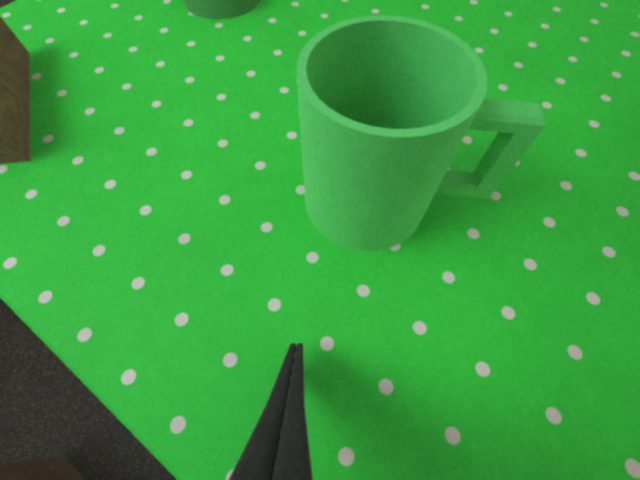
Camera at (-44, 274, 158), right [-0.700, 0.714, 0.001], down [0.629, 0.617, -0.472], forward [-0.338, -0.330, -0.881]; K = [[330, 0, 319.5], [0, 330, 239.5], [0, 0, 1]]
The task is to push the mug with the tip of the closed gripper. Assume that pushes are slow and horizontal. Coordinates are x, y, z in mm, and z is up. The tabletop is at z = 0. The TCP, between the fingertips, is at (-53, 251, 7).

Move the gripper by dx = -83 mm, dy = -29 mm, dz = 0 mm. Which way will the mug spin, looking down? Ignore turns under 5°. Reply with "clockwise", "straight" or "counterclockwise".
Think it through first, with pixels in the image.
The push goes from (296, 358) to (369, 205).
In the image, it goes mostly up.
The center of mass is at (385, 157). Projected to the push's height, it's at (376, 192).
The push's line passes through the center of mass.
Pushing up, through the center of mass, slides it with almost no turn.
Answer: straight
